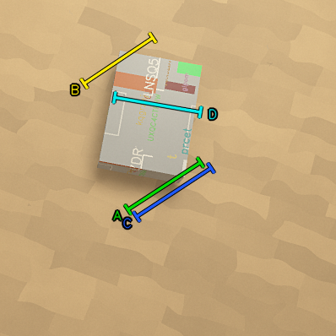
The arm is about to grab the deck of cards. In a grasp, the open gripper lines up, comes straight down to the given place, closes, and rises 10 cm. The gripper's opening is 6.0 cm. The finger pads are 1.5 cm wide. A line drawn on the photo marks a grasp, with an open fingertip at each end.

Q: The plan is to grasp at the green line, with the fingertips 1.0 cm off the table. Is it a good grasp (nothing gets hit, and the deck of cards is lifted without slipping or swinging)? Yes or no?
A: No
